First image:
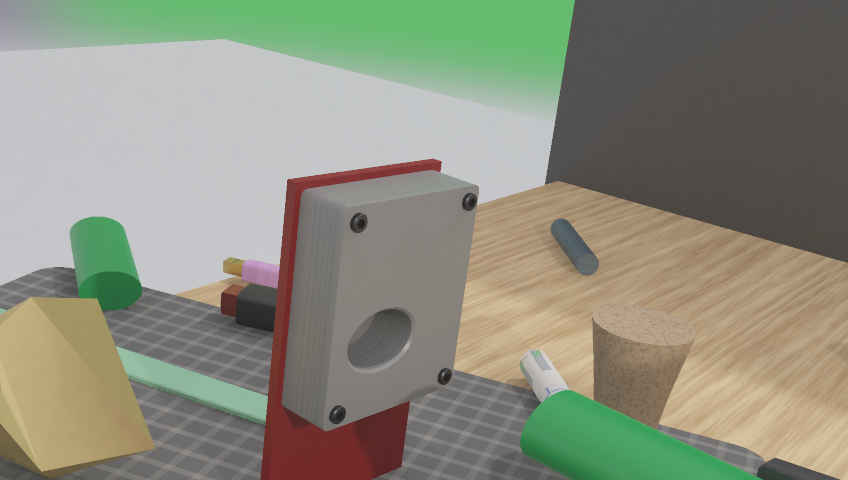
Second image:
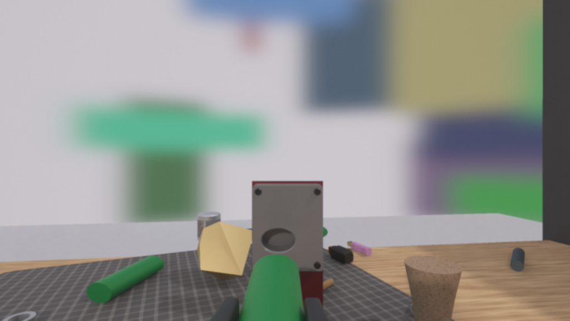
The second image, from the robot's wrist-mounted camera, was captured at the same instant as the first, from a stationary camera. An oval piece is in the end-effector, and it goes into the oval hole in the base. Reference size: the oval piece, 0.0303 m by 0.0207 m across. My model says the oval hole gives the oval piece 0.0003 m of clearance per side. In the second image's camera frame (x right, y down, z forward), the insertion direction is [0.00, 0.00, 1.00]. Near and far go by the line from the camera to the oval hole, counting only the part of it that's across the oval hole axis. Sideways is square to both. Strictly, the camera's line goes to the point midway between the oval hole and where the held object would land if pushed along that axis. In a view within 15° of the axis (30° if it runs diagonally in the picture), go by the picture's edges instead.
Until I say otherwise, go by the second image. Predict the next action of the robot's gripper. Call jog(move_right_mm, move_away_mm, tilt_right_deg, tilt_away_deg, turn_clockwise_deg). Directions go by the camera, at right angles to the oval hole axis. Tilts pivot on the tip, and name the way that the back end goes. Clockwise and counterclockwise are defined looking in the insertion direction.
jog(0.0, 0.2, 0, 0, 0)
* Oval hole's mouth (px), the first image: [382, 340]
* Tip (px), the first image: [551, 423]
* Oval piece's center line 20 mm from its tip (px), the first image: [607, 451]
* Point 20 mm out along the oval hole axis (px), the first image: [425, 361]
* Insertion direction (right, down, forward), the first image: [-0.73, -0.30, 0.62]
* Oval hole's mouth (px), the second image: [278, 240]
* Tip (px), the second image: [275, 270]
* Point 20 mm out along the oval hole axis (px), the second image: [277, 247]
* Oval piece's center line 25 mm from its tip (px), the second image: [274, 286]
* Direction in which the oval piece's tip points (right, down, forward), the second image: [0.00, 0.00, 1.00]
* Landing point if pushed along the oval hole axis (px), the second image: [278, 240]
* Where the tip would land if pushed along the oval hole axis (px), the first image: [382, 339]
